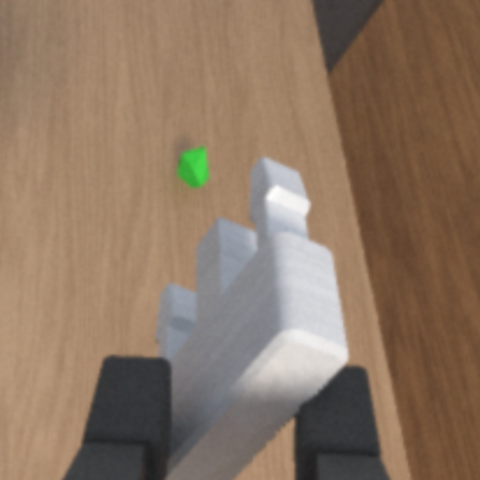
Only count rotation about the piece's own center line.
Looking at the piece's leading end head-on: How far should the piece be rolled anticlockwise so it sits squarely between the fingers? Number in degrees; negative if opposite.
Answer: -29

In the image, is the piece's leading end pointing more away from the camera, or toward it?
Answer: away

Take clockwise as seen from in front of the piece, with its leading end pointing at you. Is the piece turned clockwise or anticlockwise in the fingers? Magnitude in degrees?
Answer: 29° anticlockwise
